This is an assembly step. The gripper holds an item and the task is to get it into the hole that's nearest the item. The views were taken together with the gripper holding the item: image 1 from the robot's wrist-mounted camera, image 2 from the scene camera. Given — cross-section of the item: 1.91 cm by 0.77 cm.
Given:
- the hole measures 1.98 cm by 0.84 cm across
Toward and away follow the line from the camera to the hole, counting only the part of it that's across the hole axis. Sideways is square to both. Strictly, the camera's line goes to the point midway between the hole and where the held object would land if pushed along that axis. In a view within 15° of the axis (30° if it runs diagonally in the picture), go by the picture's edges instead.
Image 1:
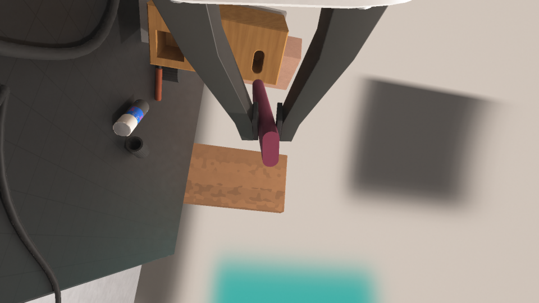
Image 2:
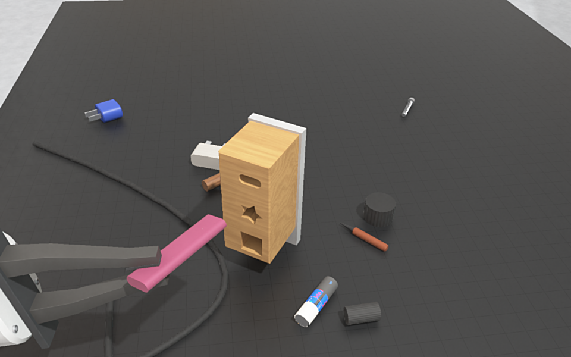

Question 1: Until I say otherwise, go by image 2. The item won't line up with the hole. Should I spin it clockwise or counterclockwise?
Spin it 9.7° clockwise.
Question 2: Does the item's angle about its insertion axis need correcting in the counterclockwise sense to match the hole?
No.
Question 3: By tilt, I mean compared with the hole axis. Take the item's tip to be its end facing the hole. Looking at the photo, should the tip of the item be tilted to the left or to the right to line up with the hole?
To the left.
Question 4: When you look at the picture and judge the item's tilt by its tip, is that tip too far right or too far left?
The tip is too far right.
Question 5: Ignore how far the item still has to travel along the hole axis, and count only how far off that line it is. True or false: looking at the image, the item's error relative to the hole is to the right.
True
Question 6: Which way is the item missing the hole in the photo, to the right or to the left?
It's missing it to the right.
